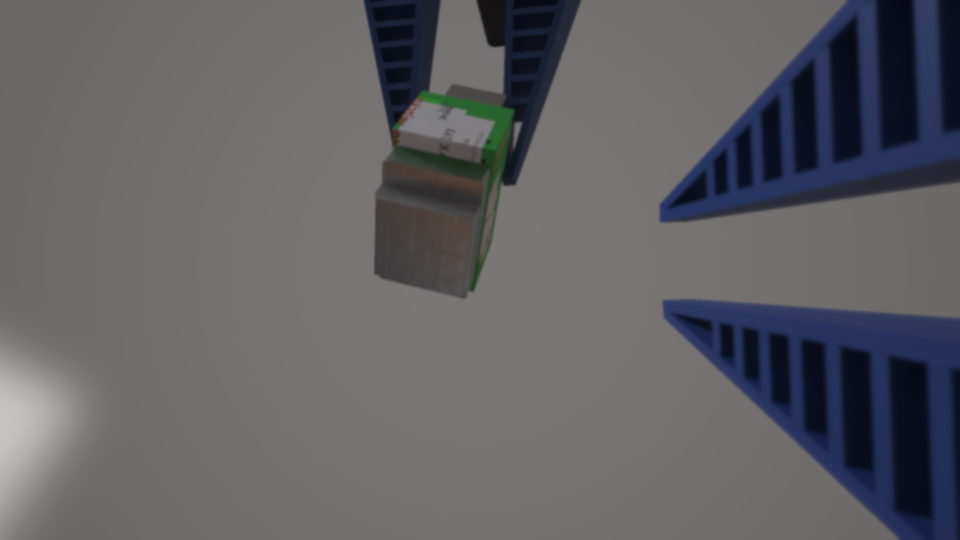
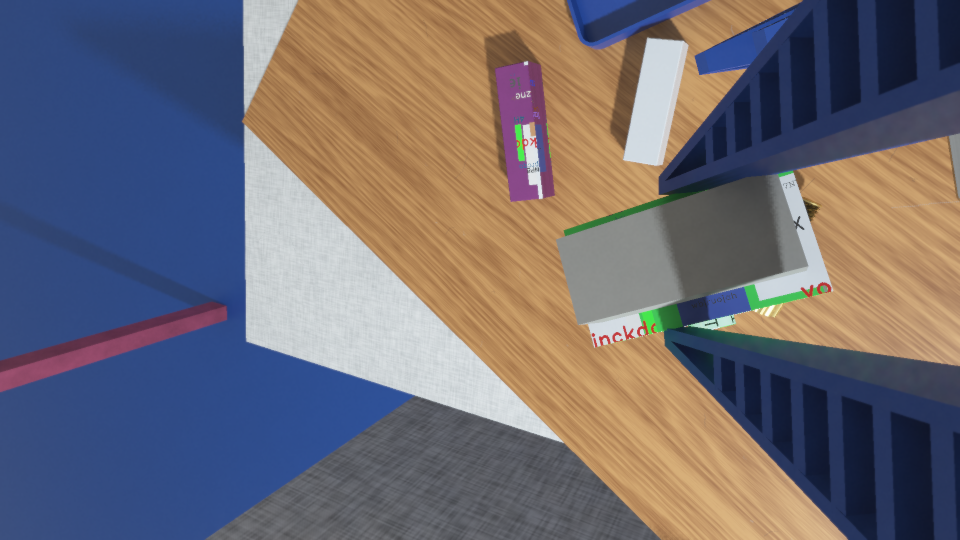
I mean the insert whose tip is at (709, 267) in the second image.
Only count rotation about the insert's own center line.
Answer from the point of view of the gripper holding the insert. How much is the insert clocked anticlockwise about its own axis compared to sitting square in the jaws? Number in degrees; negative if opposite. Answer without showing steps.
14

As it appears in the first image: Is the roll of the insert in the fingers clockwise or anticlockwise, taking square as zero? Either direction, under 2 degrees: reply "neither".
Clockwise

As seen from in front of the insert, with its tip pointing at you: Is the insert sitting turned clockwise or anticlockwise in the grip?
Clockwise

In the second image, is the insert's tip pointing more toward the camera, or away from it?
Away

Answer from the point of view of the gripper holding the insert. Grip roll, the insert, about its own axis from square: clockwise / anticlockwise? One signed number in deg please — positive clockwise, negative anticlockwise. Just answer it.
-14

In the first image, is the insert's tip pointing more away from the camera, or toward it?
Toward
